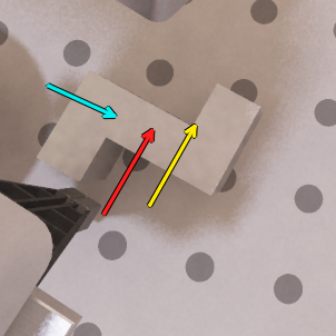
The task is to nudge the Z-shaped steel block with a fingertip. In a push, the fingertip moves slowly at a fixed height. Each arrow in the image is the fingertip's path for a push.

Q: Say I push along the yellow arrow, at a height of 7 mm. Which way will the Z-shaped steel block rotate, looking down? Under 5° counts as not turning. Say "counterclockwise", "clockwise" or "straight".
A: counterclockwise
